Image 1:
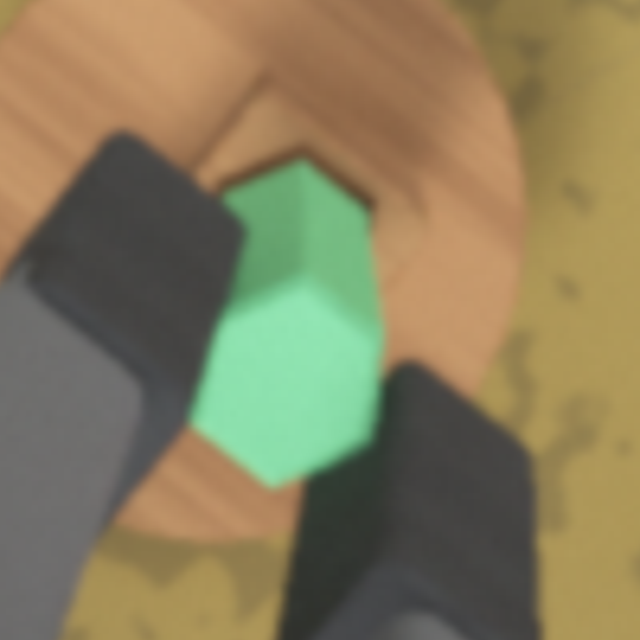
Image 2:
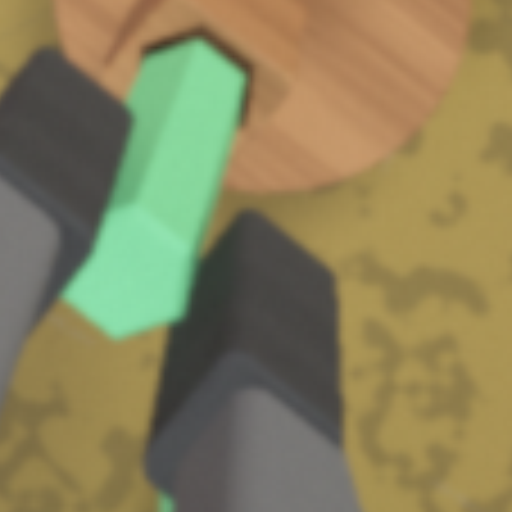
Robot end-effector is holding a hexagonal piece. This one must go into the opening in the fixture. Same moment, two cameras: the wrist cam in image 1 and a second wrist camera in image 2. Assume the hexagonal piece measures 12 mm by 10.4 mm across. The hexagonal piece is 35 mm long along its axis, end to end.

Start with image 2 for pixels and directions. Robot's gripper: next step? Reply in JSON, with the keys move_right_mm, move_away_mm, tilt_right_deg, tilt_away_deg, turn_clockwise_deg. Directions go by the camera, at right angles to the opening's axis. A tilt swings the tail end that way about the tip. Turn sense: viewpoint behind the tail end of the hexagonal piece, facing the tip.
{"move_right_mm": 0.0, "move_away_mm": 0.1, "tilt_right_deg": 1, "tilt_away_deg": 2, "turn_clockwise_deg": 0}
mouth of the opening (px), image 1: [289, 238]
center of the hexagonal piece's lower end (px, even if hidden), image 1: [289, 244]
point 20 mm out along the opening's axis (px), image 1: [287, 297]
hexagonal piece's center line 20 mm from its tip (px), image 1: [289, 316]
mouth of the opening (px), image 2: [193, 86]
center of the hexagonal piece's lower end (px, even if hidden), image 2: [191, 92]
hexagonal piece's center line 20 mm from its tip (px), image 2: [156, 188]
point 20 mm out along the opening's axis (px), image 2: [161, 187]
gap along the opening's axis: 2 mm
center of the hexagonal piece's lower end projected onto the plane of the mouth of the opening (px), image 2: [193, 85]
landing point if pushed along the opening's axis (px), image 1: [289, 239]
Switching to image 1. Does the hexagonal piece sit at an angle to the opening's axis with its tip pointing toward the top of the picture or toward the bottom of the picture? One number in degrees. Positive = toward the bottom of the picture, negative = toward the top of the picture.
-2
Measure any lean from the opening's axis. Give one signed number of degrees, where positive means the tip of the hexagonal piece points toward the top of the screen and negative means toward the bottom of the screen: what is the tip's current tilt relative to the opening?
2
